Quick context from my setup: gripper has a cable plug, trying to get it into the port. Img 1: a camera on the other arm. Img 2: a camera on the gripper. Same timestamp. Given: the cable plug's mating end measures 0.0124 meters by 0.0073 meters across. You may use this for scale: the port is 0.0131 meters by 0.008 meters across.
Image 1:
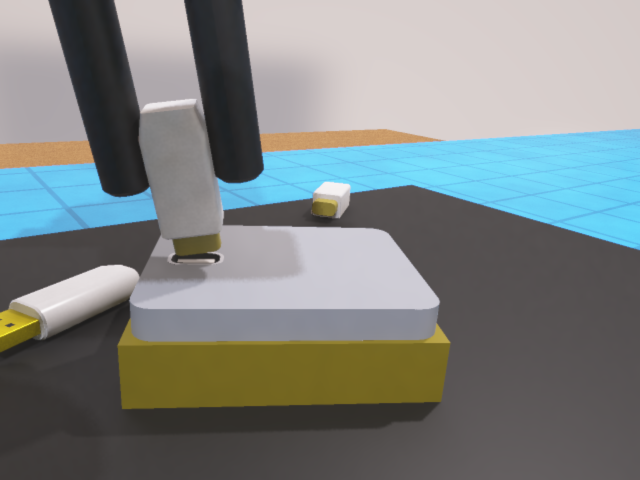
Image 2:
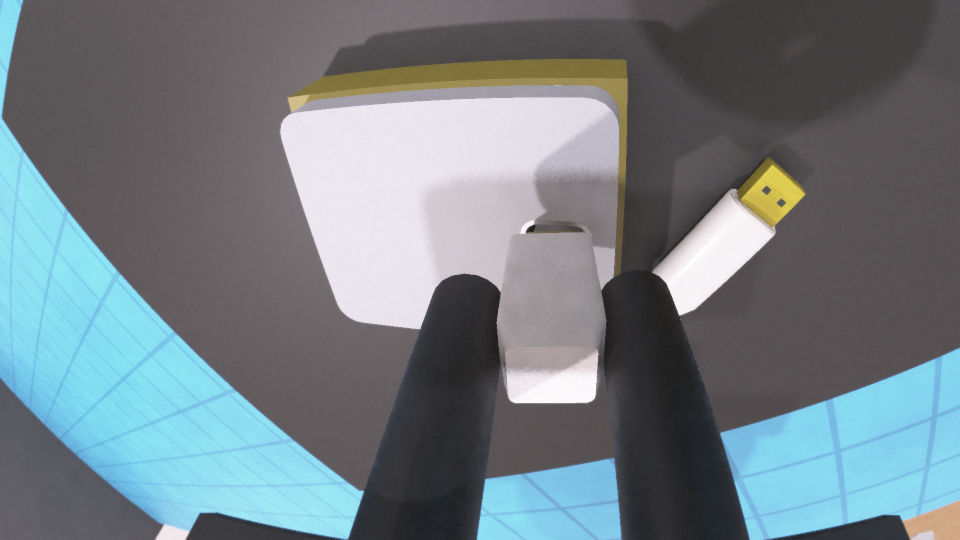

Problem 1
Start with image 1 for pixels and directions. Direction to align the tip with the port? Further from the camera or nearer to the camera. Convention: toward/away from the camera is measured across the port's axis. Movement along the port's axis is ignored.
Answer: Further
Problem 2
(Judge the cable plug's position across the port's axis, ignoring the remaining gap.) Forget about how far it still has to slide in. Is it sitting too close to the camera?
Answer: Yes
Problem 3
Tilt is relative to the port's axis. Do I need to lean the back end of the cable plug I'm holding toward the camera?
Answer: No.
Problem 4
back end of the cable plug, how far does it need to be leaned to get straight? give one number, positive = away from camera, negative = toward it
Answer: +7°
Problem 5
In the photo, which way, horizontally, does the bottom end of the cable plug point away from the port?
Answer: Right
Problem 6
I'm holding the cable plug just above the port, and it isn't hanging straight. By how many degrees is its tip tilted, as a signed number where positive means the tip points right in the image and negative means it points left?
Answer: 10°
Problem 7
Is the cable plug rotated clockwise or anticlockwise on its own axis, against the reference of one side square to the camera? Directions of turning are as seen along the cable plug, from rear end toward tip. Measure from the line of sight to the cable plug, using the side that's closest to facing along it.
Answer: Clockwise
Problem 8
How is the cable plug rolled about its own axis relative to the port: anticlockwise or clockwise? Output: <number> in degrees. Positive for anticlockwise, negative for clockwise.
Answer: 0
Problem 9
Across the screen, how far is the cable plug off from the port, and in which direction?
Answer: 1 mm to the right
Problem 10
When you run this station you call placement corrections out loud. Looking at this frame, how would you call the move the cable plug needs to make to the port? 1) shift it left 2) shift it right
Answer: 1
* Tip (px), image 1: [198, 248]
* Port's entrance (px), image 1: [196, 258]
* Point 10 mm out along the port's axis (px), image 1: [195, 223]
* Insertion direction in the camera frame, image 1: [-0.06, 0.95, 0.32]
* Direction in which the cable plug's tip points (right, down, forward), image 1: [0.08, 0.89, 0.46]
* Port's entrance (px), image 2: [556, 241]
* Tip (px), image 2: [550, 247]
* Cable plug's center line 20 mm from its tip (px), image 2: [551, 301]
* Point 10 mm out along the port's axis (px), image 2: [549, 270]
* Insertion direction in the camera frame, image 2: [0.25, -0.61, 0.75]
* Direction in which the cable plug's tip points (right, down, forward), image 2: [0.11, -0.50, 0.86]
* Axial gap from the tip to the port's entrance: 0.003 m
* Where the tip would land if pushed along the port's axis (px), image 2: [552, 238]
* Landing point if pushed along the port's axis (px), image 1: [198, 259]
